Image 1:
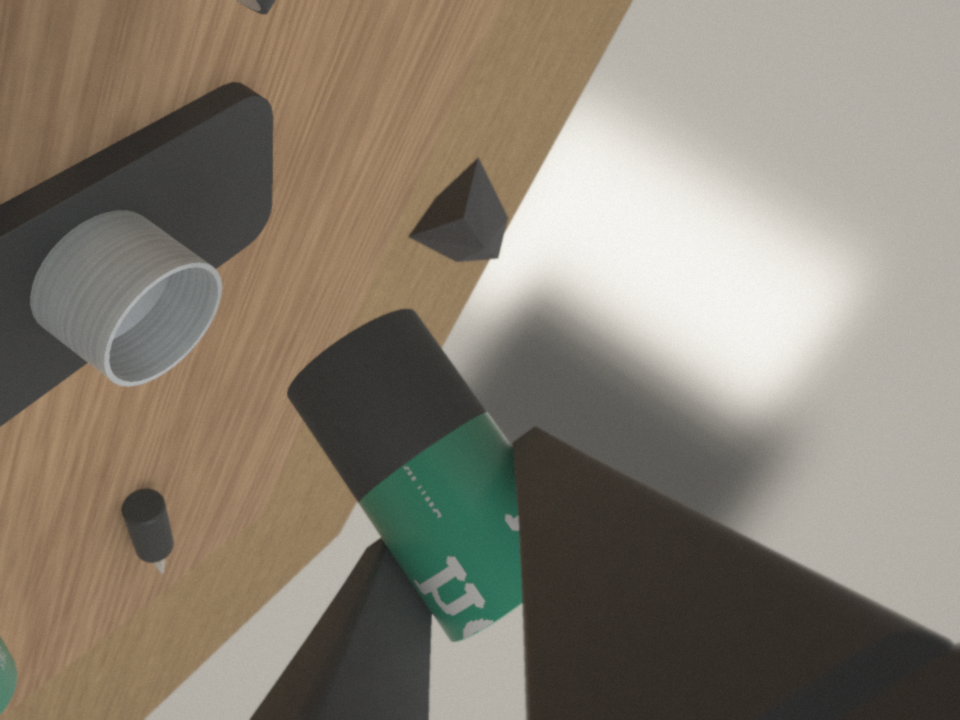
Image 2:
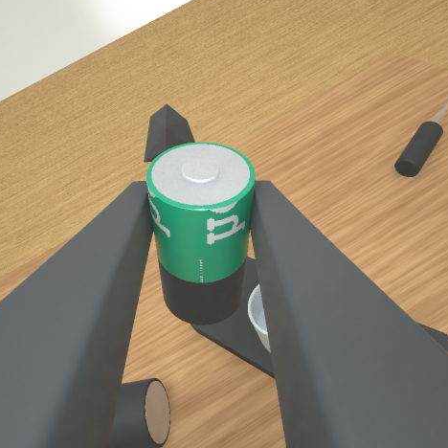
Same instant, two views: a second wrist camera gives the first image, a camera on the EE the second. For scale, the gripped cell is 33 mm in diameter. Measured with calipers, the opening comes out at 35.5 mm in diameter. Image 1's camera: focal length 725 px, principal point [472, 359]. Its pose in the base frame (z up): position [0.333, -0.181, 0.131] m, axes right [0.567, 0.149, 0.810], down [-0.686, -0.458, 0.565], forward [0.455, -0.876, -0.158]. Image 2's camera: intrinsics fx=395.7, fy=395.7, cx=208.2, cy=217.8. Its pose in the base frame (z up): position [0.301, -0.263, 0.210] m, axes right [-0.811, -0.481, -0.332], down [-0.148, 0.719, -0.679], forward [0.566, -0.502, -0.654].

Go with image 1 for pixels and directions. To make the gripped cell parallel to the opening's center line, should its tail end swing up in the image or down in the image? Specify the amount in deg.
19 deg up
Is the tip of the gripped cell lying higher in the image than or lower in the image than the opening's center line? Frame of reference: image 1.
higher
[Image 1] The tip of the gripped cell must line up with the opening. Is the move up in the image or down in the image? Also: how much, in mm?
20.3 mm down
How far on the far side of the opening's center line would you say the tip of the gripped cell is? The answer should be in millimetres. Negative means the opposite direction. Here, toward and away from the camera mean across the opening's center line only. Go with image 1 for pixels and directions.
-25.5
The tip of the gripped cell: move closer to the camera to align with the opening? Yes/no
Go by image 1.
no
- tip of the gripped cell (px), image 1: [352, 353]
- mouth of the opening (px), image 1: [167, 325]
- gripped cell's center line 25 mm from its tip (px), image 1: [417, 448]
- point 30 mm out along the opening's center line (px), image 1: [255, 391]
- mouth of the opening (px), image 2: [283, 303]
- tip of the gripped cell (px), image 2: [203, 289]
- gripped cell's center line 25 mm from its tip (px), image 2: [202, 249]
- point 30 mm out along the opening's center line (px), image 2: [270, 269]
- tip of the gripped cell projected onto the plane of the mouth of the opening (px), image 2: [238, 348]
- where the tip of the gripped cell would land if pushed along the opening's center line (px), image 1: [174, 226]
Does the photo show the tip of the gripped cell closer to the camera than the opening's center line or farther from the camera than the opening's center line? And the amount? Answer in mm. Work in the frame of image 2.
12.0 mm closer
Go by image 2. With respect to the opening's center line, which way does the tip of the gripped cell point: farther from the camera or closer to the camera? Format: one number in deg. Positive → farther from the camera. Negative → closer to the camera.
7
